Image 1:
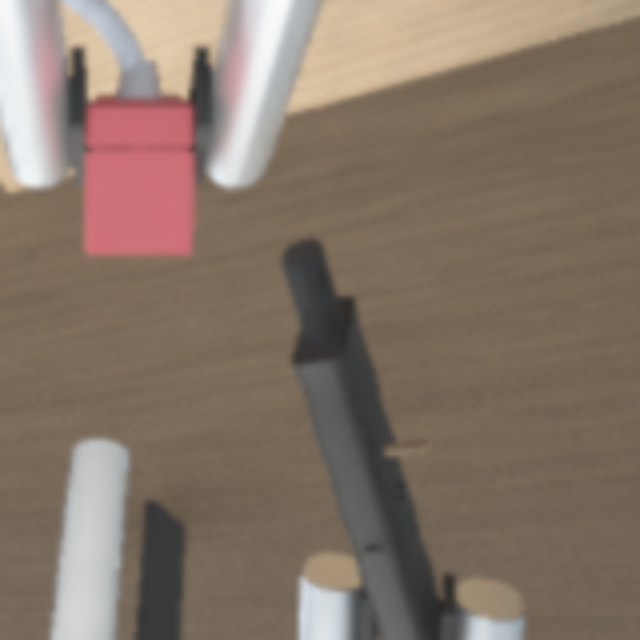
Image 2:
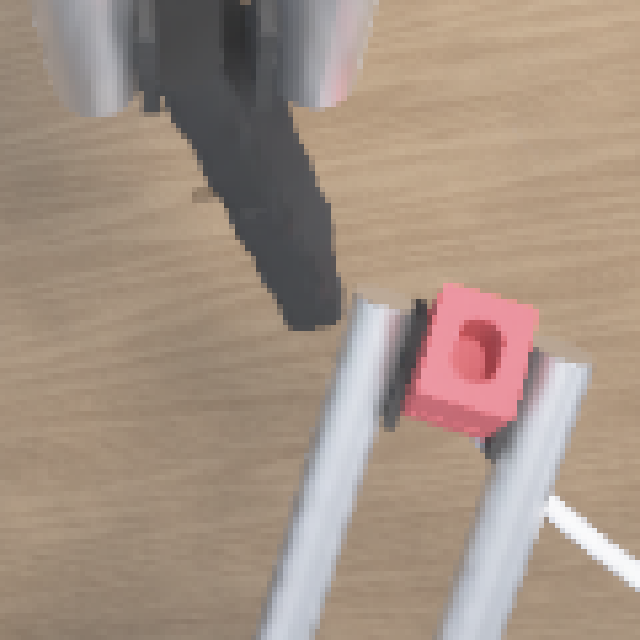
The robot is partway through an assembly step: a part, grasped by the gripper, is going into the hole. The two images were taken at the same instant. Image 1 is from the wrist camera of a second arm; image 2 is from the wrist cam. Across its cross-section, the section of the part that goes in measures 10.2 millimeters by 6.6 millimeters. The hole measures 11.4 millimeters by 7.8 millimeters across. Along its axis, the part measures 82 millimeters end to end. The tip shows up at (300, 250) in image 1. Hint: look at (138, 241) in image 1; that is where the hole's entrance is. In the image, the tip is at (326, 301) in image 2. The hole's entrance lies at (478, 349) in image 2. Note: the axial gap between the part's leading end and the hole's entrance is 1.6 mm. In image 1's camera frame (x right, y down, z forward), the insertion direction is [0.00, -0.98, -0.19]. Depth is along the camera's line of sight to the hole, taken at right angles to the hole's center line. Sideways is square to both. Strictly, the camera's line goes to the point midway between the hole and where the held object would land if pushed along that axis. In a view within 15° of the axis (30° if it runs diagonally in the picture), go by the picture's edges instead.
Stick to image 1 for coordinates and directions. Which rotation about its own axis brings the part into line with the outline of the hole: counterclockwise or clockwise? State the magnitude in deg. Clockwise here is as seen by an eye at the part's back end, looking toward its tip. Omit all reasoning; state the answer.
Clockwise, 19.7 degrees
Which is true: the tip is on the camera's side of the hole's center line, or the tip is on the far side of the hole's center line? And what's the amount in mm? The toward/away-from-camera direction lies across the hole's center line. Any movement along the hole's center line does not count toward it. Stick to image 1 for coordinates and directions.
Far side, 3.1 mm
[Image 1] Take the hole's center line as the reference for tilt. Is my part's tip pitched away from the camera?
No.
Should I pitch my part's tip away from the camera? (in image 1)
Yes.
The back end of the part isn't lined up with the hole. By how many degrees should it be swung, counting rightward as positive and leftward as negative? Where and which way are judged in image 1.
-18.2°
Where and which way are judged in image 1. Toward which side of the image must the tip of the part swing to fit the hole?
Right
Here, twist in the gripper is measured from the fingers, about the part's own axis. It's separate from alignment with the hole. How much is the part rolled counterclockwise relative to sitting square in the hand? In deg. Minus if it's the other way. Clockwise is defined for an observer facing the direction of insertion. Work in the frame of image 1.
-1.8
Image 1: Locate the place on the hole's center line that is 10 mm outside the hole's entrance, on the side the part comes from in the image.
(138, 299)
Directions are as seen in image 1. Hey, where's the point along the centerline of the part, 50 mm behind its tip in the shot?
(375, 496)
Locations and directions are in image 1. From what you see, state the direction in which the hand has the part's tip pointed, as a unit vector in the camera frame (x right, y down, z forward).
[-0.33, -0.90, -0.28]
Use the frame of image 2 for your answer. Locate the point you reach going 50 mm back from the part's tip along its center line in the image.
(254, 150)
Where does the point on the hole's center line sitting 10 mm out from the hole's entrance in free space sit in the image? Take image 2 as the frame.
(490, 336)
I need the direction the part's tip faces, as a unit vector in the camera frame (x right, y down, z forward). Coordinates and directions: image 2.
[0.31, 0.52, 0.80]
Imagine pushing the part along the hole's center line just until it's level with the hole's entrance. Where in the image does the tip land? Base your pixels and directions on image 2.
(325, 303)
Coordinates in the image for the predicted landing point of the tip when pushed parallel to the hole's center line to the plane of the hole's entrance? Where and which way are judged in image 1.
(301, 241)
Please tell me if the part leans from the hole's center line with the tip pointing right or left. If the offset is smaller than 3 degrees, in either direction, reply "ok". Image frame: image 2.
Right
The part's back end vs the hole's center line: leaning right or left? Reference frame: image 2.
Left
